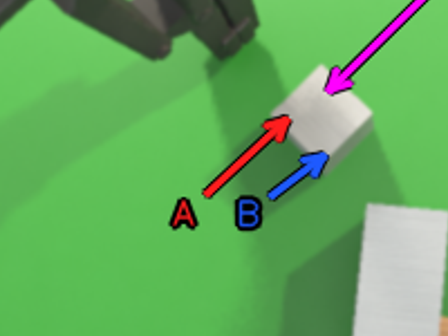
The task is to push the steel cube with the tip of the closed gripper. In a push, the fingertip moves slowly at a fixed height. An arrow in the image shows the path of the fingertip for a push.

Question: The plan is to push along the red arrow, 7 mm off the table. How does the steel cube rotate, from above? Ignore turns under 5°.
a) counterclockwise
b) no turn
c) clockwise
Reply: c
